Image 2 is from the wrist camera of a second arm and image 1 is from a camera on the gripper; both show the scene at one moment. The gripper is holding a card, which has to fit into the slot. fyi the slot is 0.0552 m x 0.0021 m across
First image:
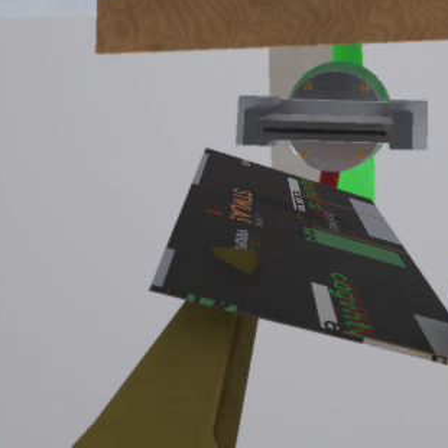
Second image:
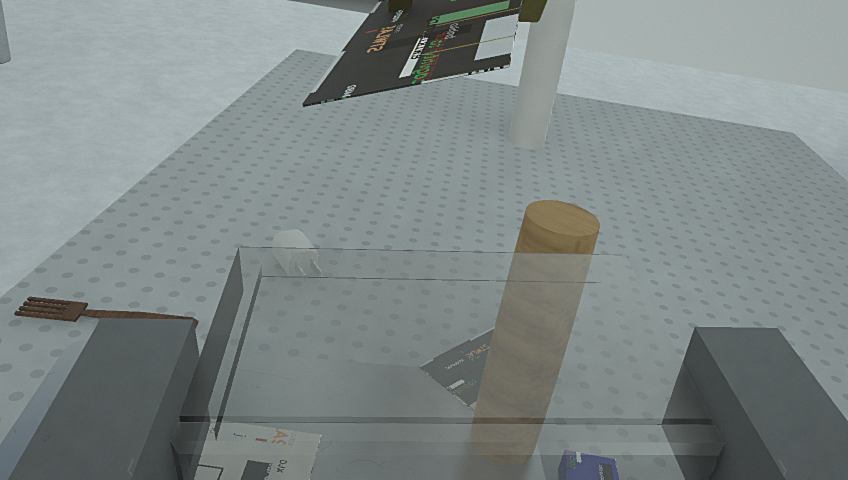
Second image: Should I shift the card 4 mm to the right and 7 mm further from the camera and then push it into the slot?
No. Swing the card's rear end 13 degrees to the left and 4 degrees further from the camera, pivoting on its leading end. Twist it 18 degrees anticlockwise, as seen from its rear end. Then make that move, and slide it straight in.
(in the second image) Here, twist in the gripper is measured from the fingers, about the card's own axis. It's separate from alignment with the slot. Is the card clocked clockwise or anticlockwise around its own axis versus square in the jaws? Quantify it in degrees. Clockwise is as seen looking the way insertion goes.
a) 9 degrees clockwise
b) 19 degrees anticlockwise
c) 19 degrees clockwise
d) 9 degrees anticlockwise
c
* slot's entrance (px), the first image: [324, 131]
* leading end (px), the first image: [290, 175]
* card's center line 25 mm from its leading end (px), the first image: [297, 201]
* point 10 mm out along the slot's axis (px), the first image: [322, 134]
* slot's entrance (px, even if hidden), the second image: [433, 271]
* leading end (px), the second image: [400, 86]
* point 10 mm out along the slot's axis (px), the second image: [430, 238]
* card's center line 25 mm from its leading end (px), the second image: [419, 49]
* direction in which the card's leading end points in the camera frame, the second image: [-0.18, 0.59, -0.79]
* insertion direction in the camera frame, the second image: [0.04, 0.53, -0.84]
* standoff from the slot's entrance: 70 mm
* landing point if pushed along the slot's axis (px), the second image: [406, 238]
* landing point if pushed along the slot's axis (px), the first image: [313, 145]
